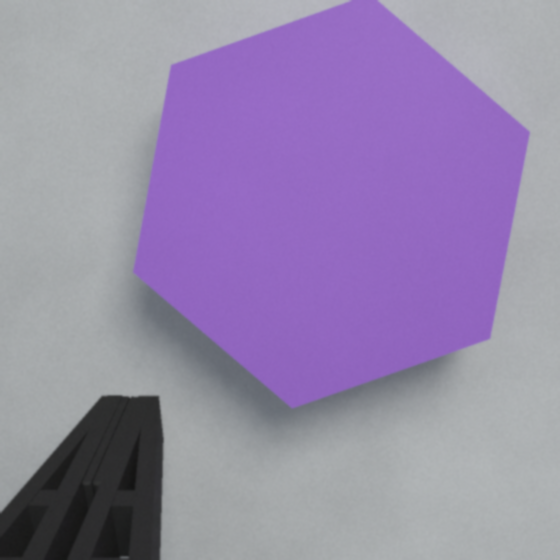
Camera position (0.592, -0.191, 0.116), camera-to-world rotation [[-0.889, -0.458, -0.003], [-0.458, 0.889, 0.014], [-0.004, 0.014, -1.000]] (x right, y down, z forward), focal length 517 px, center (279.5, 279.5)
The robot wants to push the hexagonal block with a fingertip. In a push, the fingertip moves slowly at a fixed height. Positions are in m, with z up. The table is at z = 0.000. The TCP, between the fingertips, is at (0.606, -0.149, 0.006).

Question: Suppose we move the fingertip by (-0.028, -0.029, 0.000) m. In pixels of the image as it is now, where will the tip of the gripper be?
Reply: (313, 358)

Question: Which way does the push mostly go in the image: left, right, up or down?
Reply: right

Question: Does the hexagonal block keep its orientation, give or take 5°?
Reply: No

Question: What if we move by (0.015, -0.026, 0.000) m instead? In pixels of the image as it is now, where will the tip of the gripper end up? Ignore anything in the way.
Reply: (124, 278)
